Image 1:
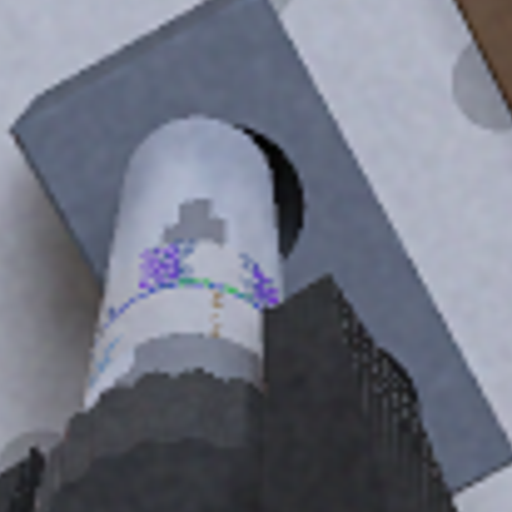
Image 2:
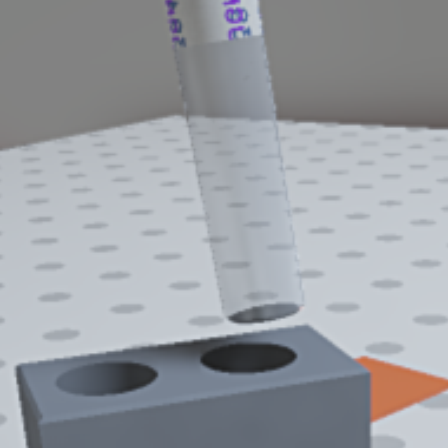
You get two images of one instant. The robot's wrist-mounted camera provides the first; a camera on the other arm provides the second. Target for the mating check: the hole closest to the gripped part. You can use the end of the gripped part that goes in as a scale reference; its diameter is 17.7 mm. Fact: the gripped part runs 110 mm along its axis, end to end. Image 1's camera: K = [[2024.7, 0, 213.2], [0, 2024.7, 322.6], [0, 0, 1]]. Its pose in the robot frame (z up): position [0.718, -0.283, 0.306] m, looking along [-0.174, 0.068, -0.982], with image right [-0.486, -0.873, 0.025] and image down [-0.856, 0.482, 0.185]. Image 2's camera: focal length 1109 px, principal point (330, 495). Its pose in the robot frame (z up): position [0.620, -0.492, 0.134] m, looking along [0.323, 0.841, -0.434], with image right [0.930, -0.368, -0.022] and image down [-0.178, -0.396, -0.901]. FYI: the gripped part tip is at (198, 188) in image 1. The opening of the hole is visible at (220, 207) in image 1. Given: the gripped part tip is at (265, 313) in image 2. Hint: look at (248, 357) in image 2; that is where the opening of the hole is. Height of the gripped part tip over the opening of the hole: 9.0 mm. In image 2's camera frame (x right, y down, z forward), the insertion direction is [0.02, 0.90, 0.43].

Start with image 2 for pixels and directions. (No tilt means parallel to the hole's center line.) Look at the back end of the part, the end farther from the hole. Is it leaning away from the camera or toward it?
Away

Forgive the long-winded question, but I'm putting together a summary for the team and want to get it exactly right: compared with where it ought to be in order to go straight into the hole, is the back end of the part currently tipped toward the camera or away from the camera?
Away

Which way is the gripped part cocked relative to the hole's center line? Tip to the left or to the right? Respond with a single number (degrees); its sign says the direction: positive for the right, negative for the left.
7

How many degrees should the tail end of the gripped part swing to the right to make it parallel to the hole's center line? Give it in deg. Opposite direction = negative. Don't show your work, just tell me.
7

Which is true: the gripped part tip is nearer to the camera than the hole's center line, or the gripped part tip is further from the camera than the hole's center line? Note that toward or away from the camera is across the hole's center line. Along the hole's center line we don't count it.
Further

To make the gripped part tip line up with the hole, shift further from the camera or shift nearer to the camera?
Nearer
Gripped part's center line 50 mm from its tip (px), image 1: (193, 317)
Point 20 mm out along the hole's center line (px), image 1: (225, 230)
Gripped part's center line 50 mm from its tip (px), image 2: (222, 65)
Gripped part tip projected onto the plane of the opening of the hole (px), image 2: (267, 353)
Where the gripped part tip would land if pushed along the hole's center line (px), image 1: (197, 179)

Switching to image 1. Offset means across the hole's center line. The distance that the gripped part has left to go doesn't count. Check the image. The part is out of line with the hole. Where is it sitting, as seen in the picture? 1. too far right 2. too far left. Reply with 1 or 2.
2

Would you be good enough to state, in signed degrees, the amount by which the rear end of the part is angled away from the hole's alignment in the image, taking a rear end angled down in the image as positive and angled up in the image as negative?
+7°

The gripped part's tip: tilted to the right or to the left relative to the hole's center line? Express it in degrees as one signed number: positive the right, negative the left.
2

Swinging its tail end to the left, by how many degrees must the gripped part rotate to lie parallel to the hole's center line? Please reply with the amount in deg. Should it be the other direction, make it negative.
-2
